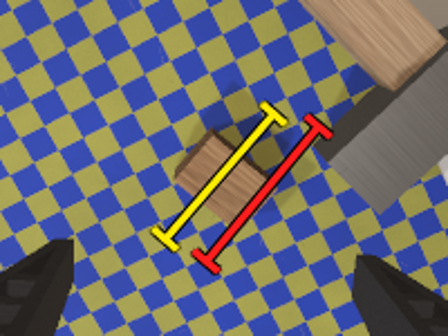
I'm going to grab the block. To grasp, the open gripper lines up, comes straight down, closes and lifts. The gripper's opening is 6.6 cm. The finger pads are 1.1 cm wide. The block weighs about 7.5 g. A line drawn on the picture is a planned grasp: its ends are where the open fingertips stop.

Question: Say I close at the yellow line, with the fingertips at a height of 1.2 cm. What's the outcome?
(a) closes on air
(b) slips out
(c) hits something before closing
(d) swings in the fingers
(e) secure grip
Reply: e
